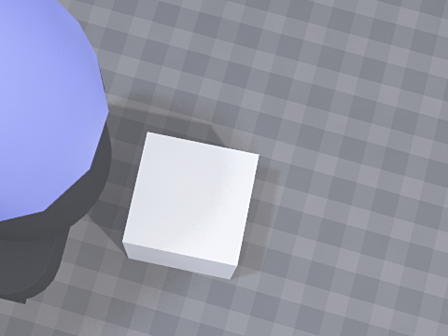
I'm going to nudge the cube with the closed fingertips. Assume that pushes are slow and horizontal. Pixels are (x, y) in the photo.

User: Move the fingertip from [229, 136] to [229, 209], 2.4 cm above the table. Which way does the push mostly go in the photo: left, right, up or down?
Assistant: down

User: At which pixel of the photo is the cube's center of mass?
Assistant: [190, 209]

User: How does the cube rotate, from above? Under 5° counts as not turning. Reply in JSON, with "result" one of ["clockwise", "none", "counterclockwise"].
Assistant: {"result": "clockwise"}
